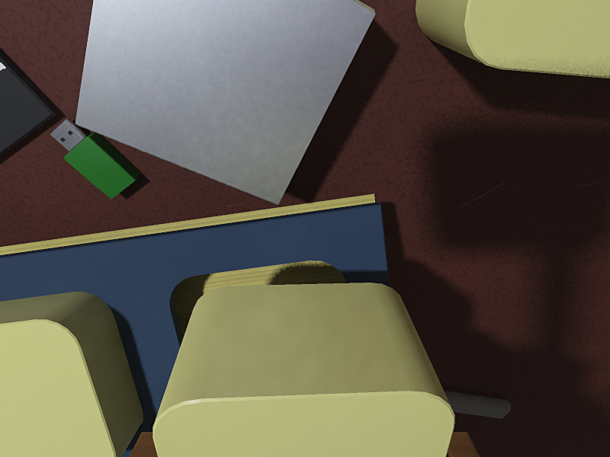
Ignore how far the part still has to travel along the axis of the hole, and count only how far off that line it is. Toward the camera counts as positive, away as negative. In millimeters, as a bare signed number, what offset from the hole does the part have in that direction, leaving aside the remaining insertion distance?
6

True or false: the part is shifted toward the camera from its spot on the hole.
True

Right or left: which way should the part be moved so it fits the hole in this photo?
left

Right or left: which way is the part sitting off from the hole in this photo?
right

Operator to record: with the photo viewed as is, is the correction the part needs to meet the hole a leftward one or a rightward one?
Leftward

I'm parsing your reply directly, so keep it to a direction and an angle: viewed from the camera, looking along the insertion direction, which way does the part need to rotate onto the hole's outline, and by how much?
counterclockwise 8.7°

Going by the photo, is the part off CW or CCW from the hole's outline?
It's off 8.7° CW.

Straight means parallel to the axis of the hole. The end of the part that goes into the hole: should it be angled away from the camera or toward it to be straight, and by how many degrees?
Away from the camera, 11.3°

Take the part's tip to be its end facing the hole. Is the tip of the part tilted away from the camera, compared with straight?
No

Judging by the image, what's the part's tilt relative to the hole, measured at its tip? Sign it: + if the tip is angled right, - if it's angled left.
-6.1°

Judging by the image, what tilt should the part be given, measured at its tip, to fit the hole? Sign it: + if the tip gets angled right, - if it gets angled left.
6.1°

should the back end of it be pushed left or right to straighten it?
left
